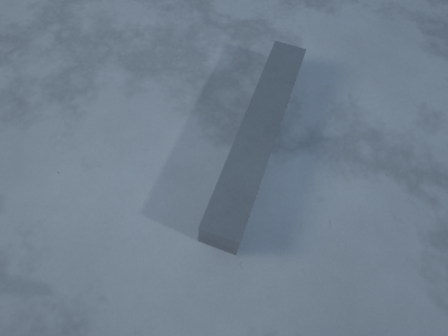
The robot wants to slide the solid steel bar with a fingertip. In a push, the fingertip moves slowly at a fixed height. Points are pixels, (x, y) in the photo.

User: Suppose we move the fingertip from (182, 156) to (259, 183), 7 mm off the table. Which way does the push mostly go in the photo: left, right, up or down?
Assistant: right

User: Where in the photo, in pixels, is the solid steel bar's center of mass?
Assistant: (258, 135)

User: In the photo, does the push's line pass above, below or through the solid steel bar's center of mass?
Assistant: Below it

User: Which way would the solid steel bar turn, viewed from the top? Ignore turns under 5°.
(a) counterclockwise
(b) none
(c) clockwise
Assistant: a
